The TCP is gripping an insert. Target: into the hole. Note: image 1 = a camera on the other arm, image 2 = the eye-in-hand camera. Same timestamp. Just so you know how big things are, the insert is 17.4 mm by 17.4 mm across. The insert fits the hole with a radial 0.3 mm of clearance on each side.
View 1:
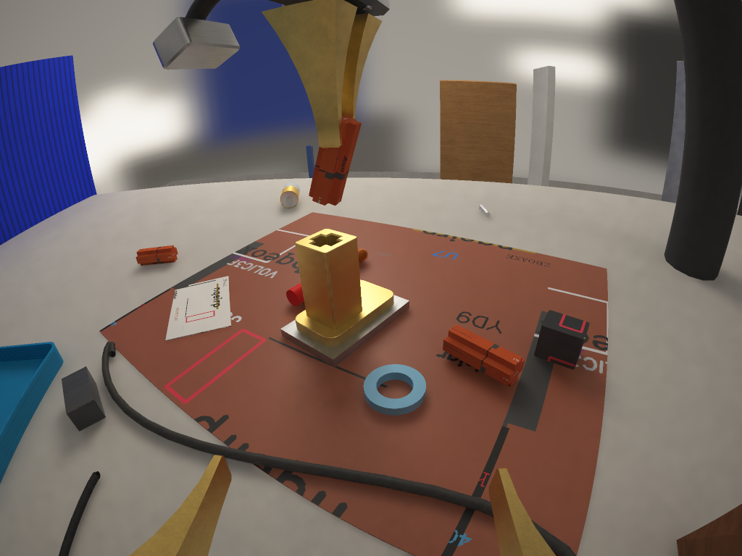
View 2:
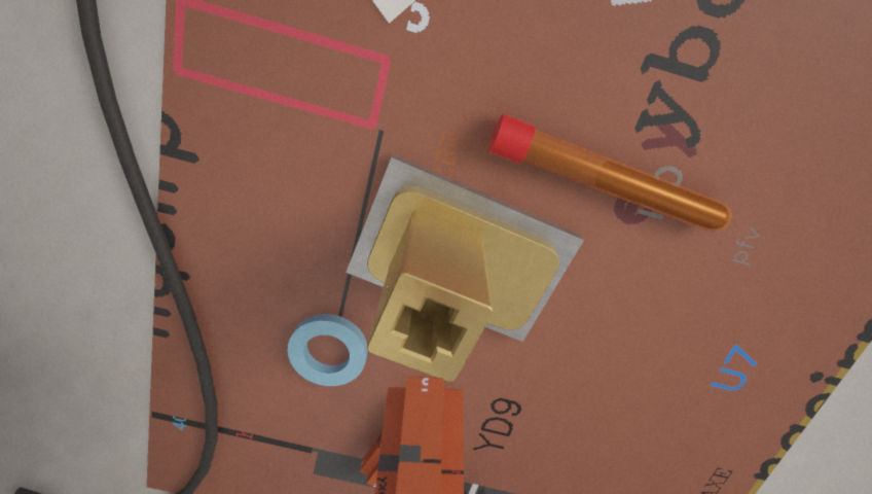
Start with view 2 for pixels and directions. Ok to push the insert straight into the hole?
Not yet. Swing the insert's back end 19 degrees to the near side, pivoting on its leading end. Roll it 22 degrees clockwise, as seen from its back end. Move the insert 1 mm left and 2 mm to the near side. Then push it straight in.
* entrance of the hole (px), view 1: (325, 239)
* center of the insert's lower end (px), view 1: (324, 199)
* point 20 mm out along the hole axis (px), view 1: (322, 208)
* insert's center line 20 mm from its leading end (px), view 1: (332, 167)
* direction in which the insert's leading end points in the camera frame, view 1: [-0.26, 0.79, 0.55]
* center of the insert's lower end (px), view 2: (425, 396)
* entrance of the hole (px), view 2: (428, 330)
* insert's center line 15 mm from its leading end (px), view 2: (422, 458)
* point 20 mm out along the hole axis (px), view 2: (424, 375)
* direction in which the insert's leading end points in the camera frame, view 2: [0.04, -0.68, 0.73]
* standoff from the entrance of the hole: 26 mm
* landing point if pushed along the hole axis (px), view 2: (430, 336)
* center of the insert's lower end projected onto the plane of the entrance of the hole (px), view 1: (328, 239)
